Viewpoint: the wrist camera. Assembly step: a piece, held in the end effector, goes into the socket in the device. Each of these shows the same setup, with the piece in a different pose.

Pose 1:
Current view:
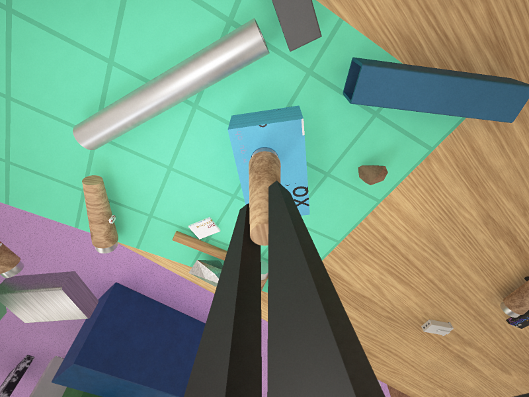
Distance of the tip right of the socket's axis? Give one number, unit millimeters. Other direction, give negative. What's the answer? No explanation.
0.0
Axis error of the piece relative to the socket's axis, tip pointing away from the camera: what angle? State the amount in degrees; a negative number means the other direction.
0
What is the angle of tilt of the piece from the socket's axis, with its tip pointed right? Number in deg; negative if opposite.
0
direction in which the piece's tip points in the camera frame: [0.00, -0.59, 0.81]

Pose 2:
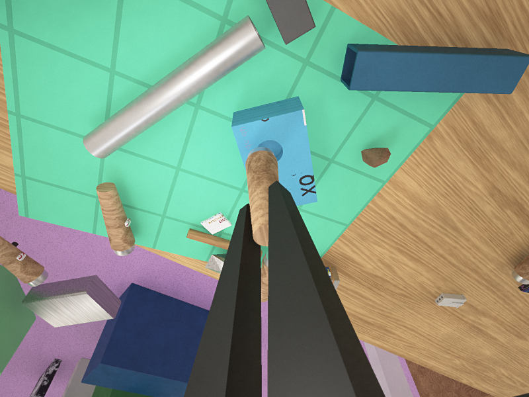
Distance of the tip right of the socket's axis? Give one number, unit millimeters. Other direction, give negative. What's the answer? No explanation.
-5.4
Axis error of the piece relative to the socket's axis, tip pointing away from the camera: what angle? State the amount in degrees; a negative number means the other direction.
1
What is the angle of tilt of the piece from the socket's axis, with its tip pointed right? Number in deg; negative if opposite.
-1
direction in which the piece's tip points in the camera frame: [-0.05, -0.61, 0.79]

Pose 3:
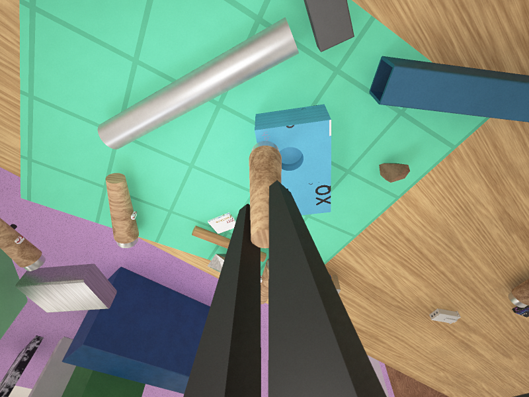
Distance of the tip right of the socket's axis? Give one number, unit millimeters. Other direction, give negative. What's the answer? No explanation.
-14.1
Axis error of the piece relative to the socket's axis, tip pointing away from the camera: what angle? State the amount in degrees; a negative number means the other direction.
-3
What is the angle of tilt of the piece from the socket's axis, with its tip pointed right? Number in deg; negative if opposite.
0
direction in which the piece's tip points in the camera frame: [0.00, -0.68, 0.73]

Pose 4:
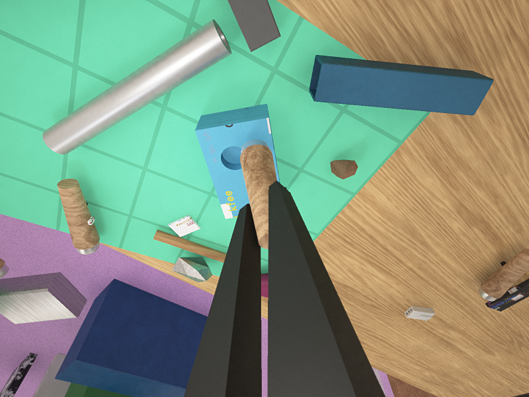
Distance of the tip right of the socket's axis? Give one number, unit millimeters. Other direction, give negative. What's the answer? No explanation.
11.8
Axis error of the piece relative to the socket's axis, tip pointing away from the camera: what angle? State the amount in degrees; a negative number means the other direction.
-7
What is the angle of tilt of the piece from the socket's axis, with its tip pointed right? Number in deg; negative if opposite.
-7
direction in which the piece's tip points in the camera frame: [-0.14, -0.71, 0.69]
